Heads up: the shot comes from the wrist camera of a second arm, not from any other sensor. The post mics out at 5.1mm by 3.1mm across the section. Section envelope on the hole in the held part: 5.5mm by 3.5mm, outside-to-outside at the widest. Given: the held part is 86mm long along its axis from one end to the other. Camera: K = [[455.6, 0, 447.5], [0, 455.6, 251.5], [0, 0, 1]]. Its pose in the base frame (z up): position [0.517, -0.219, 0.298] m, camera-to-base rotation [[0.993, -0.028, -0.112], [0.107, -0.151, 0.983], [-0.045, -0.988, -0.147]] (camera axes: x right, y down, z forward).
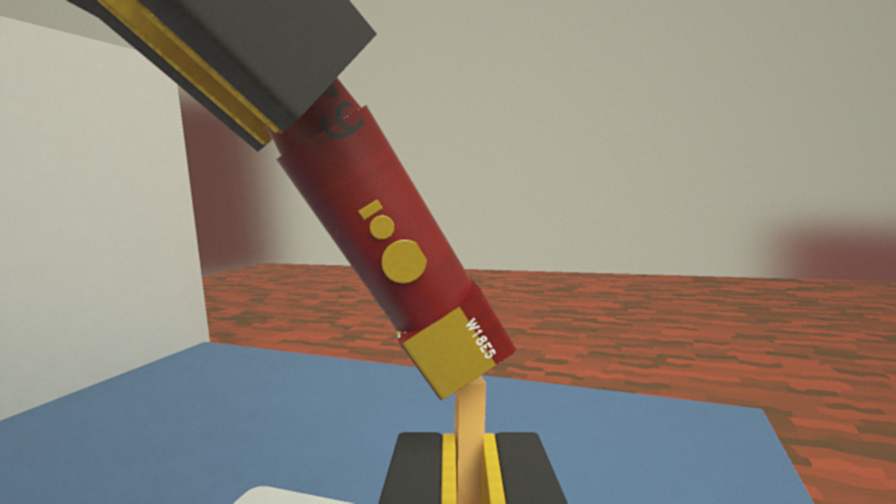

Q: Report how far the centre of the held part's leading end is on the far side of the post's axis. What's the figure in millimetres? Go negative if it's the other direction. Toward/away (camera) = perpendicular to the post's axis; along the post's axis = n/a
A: -3.7
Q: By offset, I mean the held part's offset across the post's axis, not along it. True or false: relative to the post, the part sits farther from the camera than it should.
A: False
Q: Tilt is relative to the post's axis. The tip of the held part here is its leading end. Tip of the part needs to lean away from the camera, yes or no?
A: No
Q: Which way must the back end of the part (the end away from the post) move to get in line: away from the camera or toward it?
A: Away from the camera
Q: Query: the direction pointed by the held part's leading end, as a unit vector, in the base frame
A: [0.42, 0.28, -0.86]
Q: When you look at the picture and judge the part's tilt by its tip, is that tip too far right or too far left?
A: The tip is too far right.
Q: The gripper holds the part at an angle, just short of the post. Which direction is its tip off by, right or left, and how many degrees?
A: Right, 29 degrees
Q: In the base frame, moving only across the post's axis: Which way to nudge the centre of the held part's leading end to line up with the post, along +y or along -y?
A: +y
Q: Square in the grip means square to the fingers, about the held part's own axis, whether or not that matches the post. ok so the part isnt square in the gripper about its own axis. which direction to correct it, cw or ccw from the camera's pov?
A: ccw
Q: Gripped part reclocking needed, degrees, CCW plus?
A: +18°
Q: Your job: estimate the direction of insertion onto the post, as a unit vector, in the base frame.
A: [-0.06, 0.10, -0.99]
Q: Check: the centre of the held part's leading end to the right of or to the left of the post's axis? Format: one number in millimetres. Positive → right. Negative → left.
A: -0.4
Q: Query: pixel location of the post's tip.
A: (470, 380)
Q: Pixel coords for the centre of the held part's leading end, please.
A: (468, 357)
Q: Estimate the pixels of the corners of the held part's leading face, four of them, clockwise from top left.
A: (425, 362), (492, 319), (518, 351), (440, 403)
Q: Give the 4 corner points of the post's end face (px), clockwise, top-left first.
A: (455, 377), (480, 374), (485, 382), (459, 386)
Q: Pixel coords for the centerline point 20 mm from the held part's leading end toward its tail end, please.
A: (409, 267)
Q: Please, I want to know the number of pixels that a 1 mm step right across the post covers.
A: 5.4
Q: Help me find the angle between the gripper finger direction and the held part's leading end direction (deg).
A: 15 degrees
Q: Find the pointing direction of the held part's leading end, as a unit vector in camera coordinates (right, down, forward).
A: [0.48, 0.80, 0.35]
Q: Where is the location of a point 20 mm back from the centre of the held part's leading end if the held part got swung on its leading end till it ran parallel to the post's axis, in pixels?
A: (471, 246)
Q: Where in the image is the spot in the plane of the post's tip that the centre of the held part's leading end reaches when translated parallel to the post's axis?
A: (468, 391)
